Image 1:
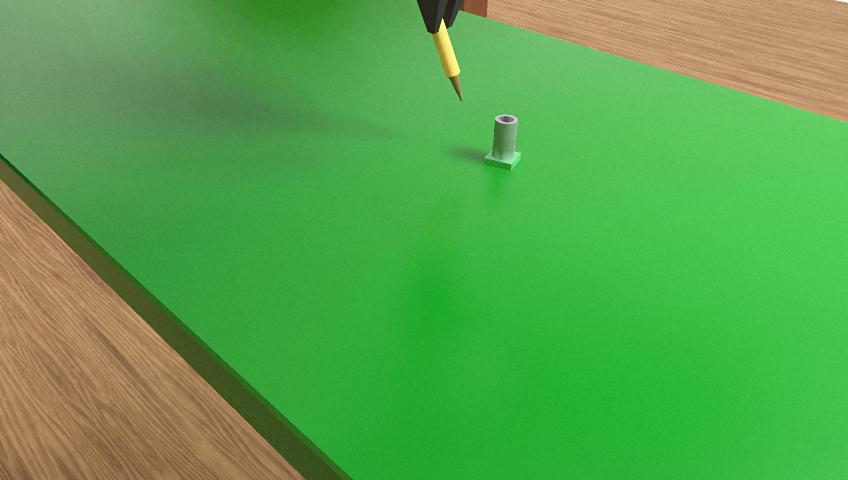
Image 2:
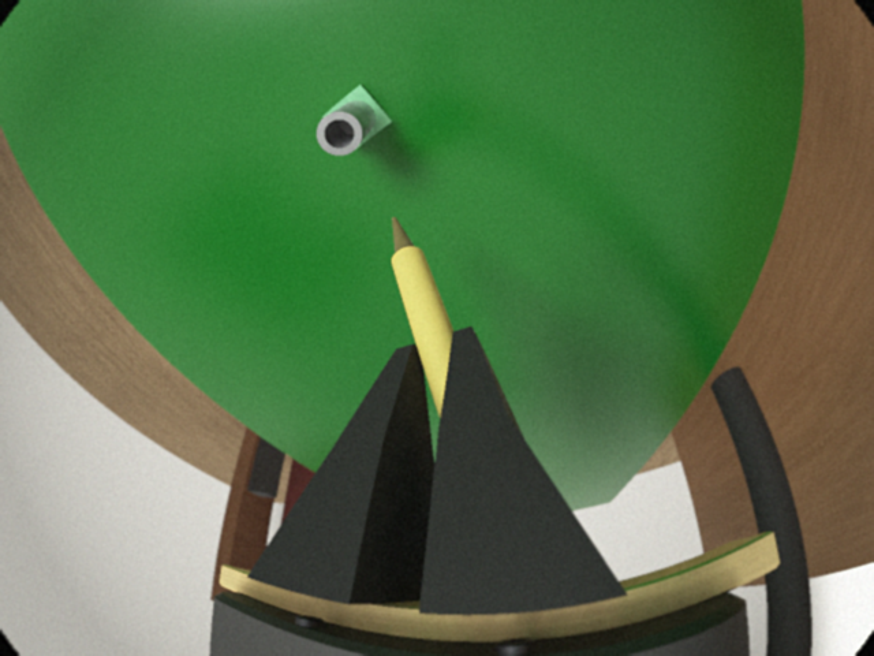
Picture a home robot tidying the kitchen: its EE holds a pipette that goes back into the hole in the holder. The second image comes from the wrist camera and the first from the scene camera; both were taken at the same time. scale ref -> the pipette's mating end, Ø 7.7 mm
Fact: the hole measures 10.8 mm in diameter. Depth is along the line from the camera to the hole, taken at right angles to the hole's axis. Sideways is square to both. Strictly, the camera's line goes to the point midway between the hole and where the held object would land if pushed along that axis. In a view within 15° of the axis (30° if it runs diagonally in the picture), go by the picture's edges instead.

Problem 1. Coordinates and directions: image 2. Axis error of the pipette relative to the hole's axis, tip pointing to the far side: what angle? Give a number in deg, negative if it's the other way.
-1
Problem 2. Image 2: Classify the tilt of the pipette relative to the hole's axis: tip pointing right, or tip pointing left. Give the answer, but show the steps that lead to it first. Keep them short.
Tip at [394, 218]
50 mm back along its center line: [432, 331]
If it were straight, that would be at [374, 314]
The difference has a component of 63.9 px right
At about 3.66 px/mm, that's 63.9 / 3.66 = 17.5 mm
Its tail end leans asin(17.5 / 50) = 20° that way, so its tip points left
Final answer: Left
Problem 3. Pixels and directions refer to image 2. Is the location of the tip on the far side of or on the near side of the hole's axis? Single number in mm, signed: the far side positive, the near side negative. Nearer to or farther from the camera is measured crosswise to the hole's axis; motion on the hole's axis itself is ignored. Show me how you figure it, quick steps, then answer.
Image 2: tip at [394, 218], hole at [339, 133]
Image 1: tip at [461, 100], hole at [506, 119]
Let g be the gap along the axis, d the offset away from image 2's camera, and s the offset to the right in image 2
s ≈ 31.7 mm
In image 2 it looks 6.6 mm out along the axis: 0.34 g + 0.87 d - 0.36 s = 6.6
In image 1 it looks 10.8 mm out along the axis: 0.92 g + 0.4 d - 0.05 s = 10.8
Solving: g = 5.4 mm, d = 18.6 mm
Final answer: 18.6
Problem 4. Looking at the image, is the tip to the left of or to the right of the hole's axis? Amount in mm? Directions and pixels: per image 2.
31.7 mm right
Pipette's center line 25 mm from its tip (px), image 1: [451, 69]
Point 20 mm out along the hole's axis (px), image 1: [508, 92]
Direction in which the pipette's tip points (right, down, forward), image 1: [0.33, 0.80, 0.50]
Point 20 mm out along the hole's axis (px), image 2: [321, 150]
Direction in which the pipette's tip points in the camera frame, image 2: [-0.29, -0.82, 0.50]
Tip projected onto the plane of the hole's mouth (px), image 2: [395, 212]
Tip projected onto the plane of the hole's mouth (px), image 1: [461, 107]
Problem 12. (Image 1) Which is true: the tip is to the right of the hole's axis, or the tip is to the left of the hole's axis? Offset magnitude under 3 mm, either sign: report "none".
Left
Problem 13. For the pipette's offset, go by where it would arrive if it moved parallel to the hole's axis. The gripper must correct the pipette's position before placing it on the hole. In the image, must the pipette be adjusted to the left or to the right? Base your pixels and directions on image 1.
To the right
